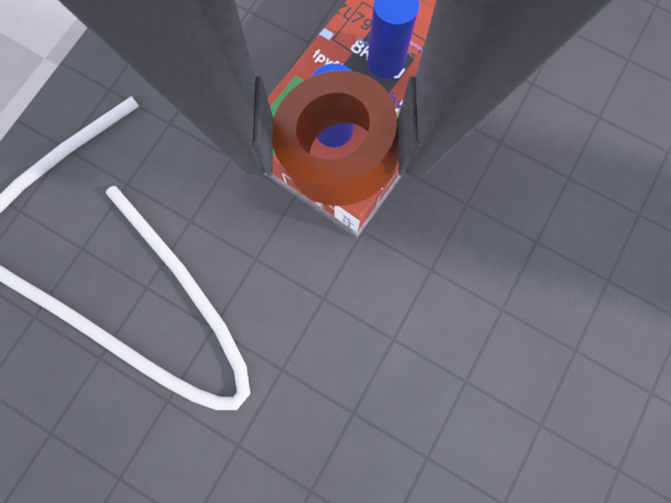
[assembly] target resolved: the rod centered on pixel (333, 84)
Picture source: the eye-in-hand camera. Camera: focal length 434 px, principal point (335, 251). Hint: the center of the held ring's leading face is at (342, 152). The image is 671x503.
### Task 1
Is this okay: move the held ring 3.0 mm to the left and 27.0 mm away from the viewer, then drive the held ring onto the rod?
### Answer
Not yet. Swing the held ring's rear end 11° to the right and 5° toward the viewer, pivoting on its bottom. Then make that move, and guide it straight on.
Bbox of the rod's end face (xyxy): [309, 63, 357, 106]
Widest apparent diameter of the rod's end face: 47 px
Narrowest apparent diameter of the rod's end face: 43 px
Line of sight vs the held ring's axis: 30°
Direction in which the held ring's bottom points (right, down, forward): [0.19, 0.26, 0.95]
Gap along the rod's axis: 6.4 mm
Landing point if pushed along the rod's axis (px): (341, 161)
